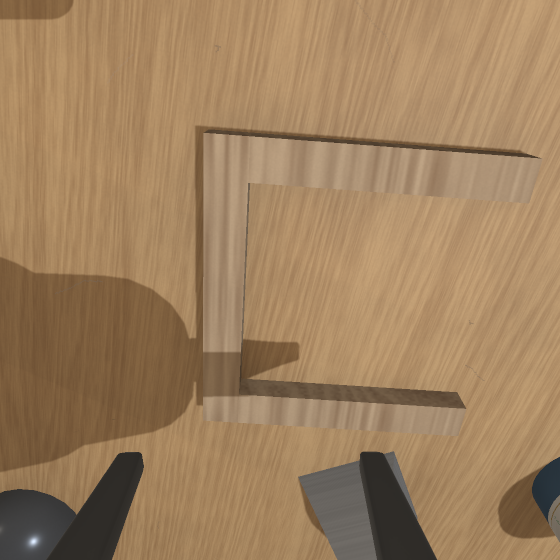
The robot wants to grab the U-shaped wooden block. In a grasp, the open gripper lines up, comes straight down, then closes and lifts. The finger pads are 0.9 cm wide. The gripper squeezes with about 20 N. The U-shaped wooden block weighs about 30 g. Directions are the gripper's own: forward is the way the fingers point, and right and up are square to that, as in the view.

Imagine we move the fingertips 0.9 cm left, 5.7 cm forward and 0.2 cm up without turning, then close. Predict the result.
It's held firmly, and lifts cleanly.

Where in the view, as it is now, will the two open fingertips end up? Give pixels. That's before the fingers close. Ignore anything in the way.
(159, 348) and (316, 348)

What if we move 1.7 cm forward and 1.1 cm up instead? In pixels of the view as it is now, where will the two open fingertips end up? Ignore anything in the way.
(153, 393) and (353, 393)

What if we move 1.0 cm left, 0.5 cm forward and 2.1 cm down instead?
(123, 497) and (321, 496)

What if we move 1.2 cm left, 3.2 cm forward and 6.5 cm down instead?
(157, 517) and (310, 517)
